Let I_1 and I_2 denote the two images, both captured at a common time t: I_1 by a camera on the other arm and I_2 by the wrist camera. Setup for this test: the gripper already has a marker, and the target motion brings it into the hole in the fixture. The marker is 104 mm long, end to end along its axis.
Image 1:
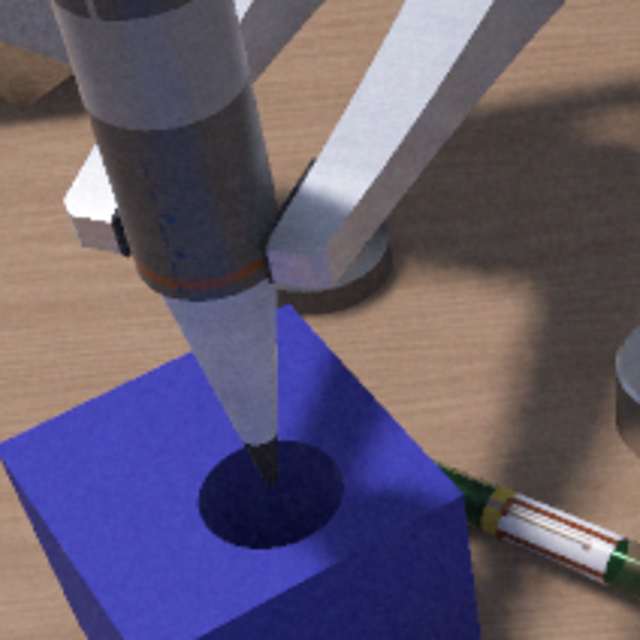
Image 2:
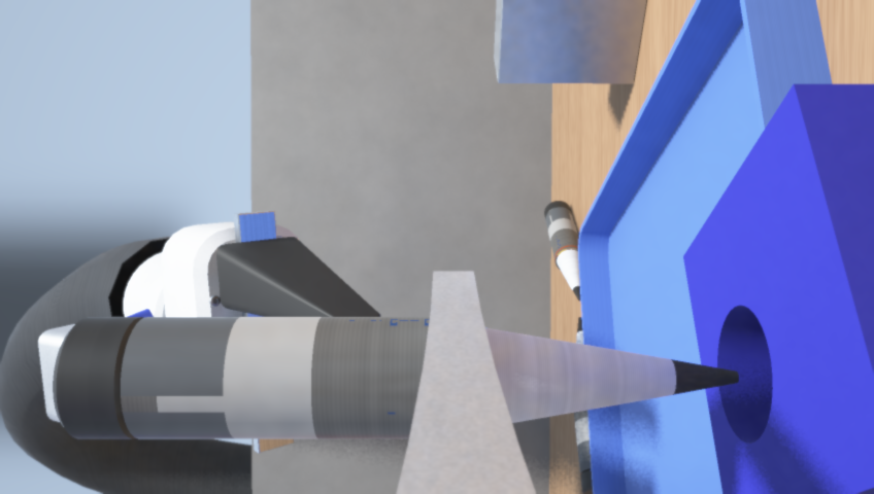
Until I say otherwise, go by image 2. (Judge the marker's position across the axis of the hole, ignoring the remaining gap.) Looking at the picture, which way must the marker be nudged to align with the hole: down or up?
Up

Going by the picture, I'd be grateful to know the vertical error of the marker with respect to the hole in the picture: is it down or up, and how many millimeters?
Down, 0.6 mm

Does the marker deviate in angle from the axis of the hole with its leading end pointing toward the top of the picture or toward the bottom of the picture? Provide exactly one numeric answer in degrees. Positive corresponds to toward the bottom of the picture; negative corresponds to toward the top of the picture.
0

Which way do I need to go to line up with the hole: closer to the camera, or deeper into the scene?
Deeper into the scene.
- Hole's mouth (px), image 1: (270, 493)
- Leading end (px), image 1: (271, 481)
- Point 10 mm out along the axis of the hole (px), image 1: (257, 445)
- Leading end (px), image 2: (736, 377)
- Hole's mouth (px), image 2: (742, 373)
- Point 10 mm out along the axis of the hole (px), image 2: (679, 373)
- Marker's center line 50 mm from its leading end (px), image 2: (420, 377)
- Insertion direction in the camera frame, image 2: [1.00, 0.00, 0.00]
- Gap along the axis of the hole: 0.0014 m
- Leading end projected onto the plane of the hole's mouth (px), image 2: (745, 377)
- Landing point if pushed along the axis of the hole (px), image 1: (273, 487)

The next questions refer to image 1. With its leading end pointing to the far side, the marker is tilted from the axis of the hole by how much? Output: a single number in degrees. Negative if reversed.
0
